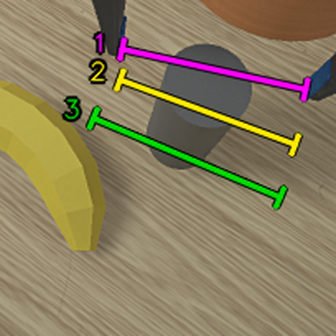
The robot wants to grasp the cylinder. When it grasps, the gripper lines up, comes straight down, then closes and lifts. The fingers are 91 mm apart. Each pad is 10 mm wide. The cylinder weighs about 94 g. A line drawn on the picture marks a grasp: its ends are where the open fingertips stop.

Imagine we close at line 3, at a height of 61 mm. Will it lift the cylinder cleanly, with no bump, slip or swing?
No.
